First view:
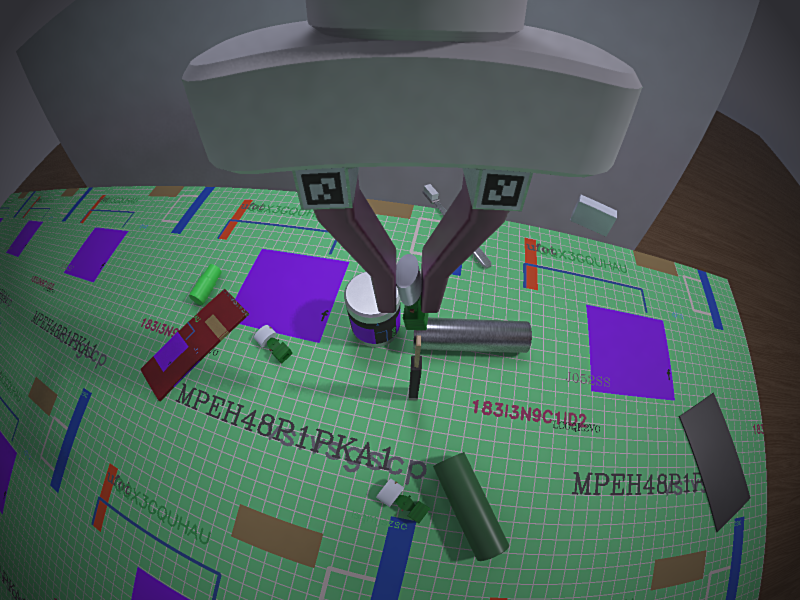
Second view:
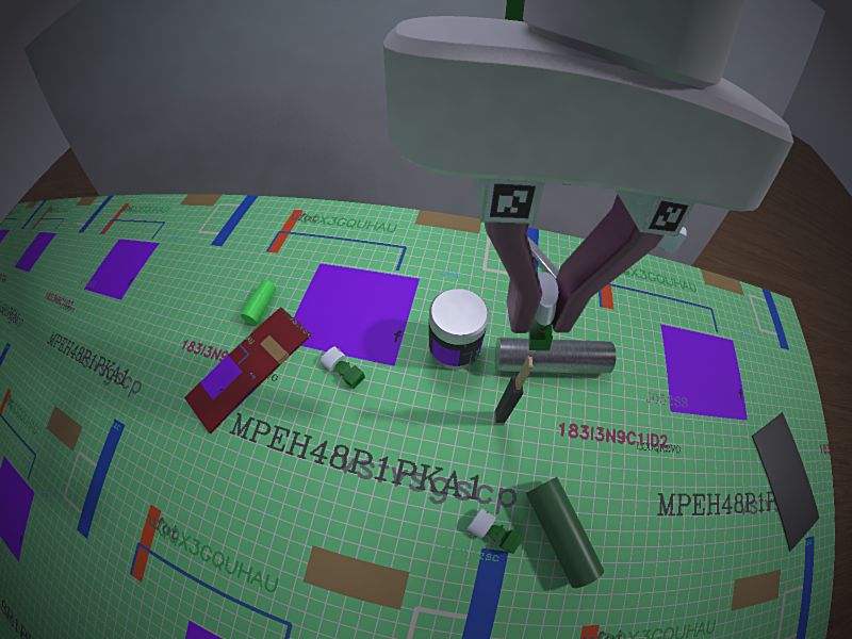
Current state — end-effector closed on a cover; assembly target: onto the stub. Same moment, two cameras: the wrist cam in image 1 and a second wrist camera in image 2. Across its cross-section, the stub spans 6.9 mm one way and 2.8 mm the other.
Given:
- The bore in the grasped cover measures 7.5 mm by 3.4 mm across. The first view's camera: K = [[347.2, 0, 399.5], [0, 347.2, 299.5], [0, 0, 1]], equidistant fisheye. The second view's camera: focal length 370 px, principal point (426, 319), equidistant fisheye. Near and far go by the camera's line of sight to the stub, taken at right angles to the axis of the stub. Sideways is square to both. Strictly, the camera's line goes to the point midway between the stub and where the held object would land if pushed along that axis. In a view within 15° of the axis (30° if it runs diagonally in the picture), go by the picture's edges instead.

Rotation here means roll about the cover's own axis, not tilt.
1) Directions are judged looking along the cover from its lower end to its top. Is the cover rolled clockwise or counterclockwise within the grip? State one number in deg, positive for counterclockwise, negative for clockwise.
8.3
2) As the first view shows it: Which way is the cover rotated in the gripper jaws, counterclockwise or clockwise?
clockwise
